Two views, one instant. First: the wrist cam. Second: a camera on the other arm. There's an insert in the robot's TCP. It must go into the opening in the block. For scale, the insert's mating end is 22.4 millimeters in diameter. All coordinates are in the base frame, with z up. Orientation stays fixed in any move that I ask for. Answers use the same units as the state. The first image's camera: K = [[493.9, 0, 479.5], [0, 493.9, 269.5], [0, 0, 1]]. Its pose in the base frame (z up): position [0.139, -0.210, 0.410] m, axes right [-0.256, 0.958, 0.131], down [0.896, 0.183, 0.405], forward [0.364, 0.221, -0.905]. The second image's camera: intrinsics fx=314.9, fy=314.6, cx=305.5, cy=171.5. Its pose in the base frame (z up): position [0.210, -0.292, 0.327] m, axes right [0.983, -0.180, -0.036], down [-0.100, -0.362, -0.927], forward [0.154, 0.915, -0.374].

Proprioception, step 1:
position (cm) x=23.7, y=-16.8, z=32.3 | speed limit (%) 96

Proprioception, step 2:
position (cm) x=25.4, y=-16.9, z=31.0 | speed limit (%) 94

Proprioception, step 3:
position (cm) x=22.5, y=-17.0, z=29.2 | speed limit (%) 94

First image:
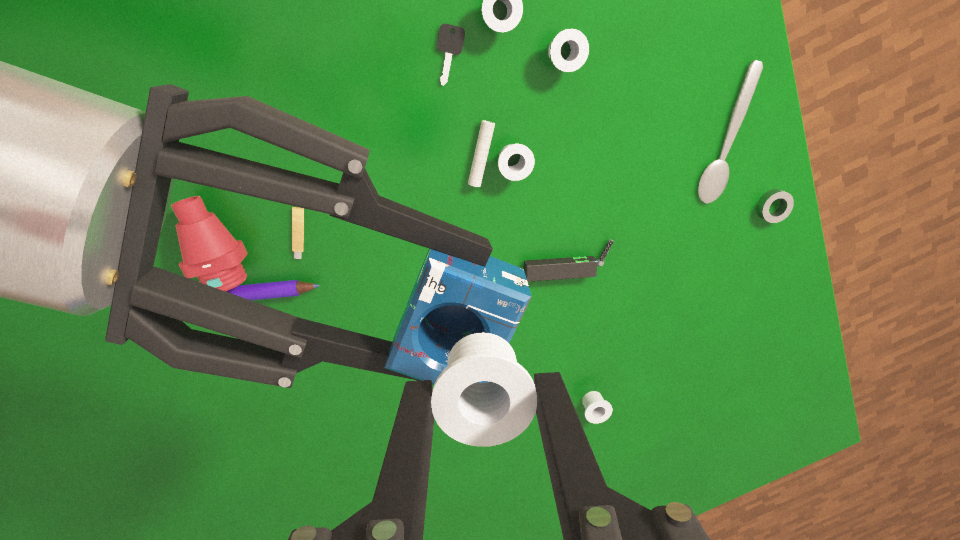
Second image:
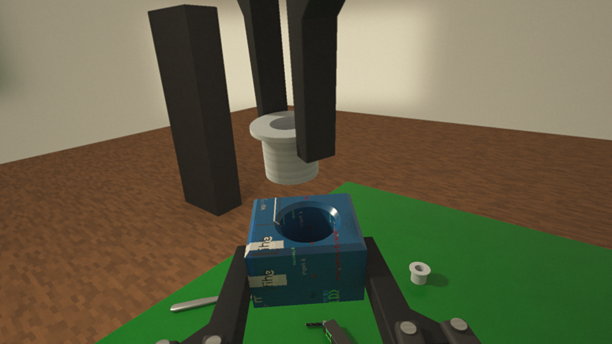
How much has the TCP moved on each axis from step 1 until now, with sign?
x=-1.2, y=-0.2, z=-3.1

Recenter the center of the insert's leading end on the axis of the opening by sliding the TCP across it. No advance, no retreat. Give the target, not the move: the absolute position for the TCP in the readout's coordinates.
x=22.9, y=-18.0, z=29.1

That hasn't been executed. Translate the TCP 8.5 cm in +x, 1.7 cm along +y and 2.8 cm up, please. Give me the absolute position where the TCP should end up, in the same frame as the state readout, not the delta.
x=31.0, y=-15.3, z=32.0
